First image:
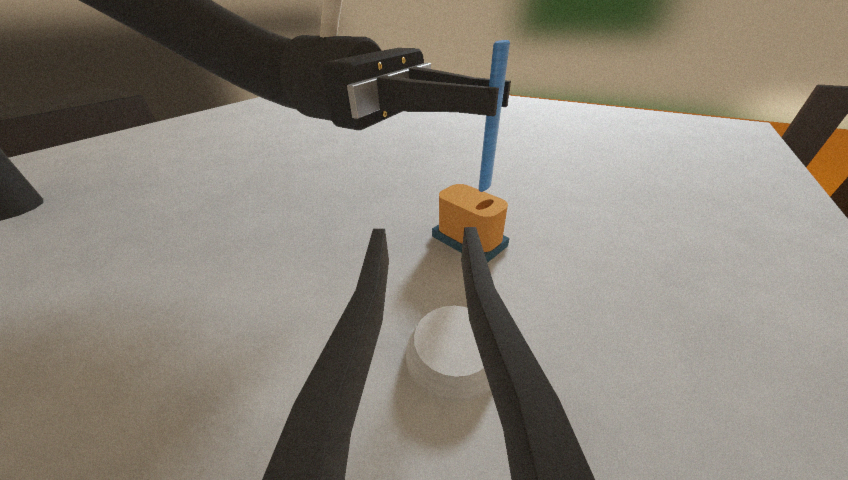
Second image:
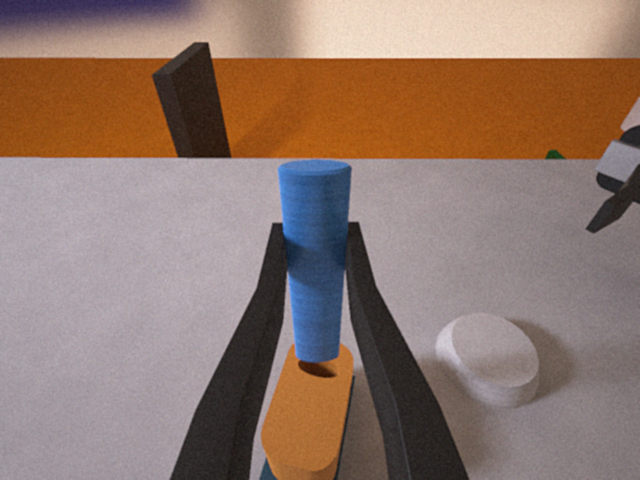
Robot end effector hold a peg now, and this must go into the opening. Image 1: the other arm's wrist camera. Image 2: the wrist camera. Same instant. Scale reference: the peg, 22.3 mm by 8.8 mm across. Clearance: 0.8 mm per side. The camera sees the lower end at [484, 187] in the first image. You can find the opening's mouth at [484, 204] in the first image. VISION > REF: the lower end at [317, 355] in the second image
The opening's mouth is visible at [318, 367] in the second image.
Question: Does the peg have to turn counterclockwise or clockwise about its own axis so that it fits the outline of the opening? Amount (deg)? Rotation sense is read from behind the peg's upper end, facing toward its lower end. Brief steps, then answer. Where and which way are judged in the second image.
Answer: Across its lower end, its midline runs from [298, 355] to [336, 354]
Matched to the opening, that would run from [299, 351] to [336, 359]
So it's rolled about 15° counterclockwise
Answer: clockwise, 15°

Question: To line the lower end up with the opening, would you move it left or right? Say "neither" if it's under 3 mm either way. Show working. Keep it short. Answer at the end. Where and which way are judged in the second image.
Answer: Lower end at [317, 355], opening at [318, 367]
Gap along the axis ≈ 16.8 mm
Pushed straight in, it lands at [317, 370]
Its miss has a component of 0.8 px left
Scale that way ≈ 1.81 px/mm
Offset = 0.8 / 1.81 = 0.4 mm
Answer: neither

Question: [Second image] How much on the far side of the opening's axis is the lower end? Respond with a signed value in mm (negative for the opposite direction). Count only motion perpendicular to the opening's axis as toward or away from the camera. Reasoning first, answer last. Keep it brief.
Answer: The second image: lower end at [317, 355], opening at [318, 367]
The first image: lower end at [484, 187], opening at [484, 204]
Let g be the gap along the axis, d the offset away from the second image's camera, and s the offset to the right in the second image
s ≈ -0.5 mm
In the second image it looks 5.9 mm out along the axis: 0.45 g + 0.89 d = 5.9
In the first image it looks 15.1 mm out along the axis: 0.86 g - 0.16 d - 0.48 s = 15.1
Solving: g = 16.9 mm, d = -1.9 mm
Answer: -1.9

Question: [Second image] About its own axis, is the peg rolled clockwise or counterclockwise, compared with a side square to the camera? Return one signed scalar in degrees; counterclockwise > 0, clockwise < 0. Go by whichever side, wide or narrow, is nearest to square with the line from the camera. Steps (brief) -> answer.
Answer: Across its lower end, its midline runs from [298, 355] to [336, 354]
Square to the camera, that would run from [298, 355] to [336, 354]
So it's rolled about 0°
Answer: 0

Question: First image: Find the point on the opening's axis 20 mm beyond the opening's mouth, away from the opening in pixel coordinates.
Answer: [486, 184]

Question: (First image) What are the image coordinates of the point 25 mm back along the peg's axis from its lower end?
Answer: [488, 160]

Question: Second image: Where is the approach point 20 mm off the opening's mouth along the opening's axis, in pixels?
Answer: [318, 348]

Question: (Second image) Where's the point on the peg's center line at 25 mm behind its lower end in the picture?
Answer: [317, 327]

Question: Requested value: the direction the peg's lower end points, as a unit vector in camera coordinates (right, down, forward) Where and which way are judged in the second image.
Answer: [0.00, 0.75, 0.66]

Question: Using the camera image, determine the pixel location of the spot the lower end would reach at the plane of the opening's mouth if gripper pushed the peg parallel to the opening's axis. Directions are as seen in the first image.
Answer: [483, 203]
